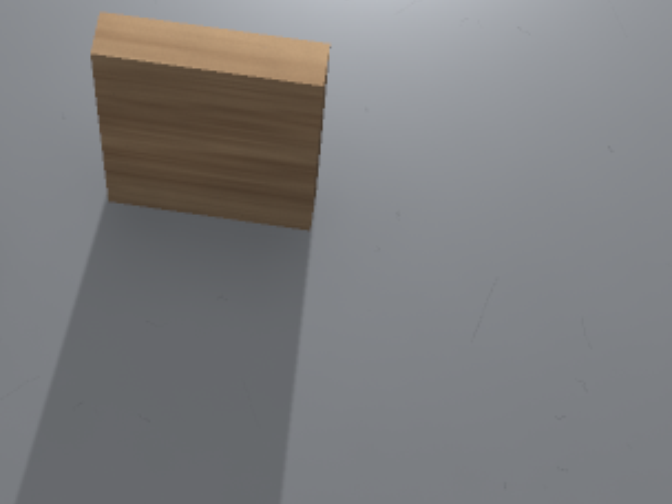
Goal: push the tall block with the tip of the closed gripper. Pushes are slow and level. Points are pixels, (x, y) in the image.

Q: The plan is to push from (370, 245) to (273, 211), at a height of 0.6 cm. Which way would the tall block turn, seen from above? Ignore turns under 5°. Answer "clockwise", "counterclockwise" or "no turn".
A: no turn
